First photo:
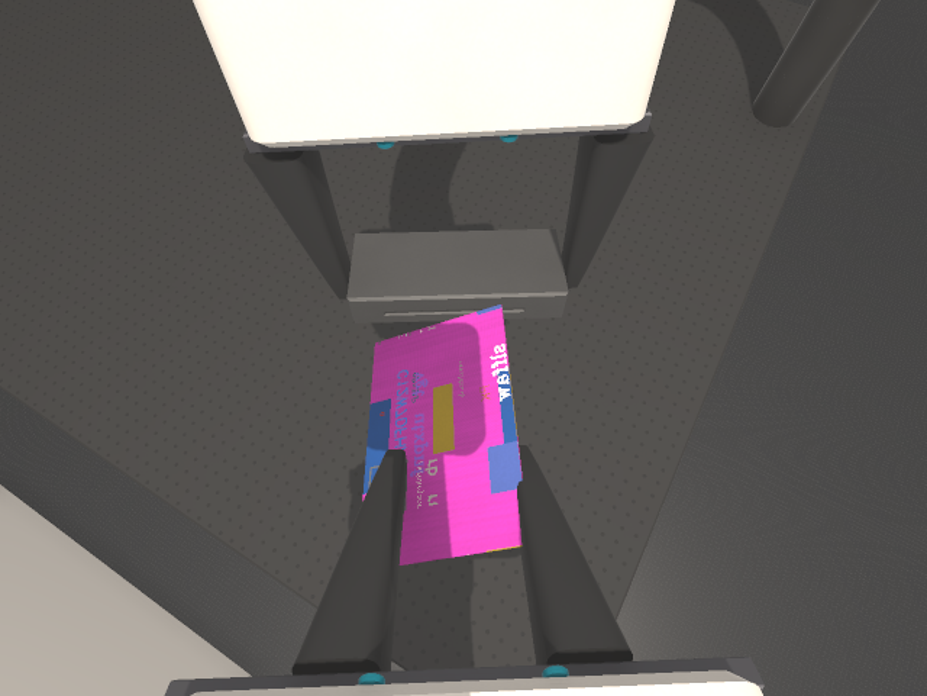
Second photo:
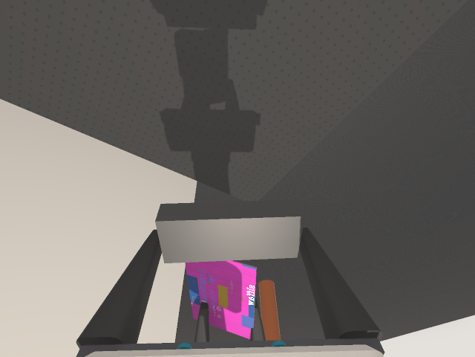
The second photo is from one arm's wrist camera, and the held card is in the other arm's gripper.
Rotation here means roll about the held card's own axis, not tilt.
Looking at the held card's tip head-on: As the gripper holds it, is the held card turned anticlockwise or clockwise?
Clockwise
